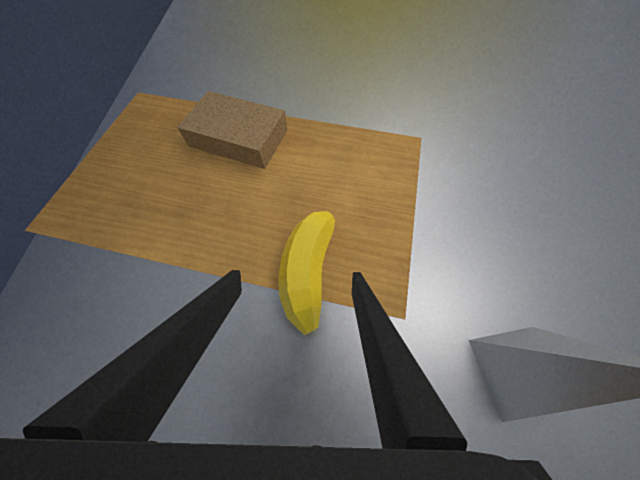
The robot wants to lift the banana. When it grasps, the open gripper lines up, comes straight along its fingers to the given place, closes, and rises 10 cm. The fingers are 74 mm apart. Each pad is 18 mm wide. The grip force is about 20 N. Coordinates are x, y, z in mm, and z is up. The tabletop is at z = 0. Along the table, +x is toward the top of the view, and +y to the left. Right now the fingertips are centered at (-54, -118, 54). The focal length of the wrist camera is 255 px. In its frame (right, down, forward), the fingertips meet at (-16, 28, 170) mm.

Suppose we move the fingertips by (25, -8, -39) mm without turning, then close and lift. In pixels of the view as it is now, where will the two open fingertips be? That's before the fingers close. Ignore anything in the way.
(267, 266) and (354, 267)

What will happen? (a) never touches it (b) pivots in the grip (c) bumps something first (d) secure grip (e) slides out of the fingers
d

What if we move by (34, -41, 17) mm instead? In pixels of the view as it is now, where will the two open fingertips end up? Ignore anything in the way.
(302, 223) and (414, 225)

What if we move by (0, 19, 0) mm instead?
(212, 280) and (323, 283)

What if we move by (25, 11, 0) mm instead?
(229, 247) and (334, 249)

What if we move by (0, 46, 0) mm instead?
(172, 281) and (282, 283)

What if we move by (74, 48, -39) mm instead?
(212, 216) and (291, 217)

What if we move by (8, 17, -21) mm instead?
(228, 278) and (325, 280)
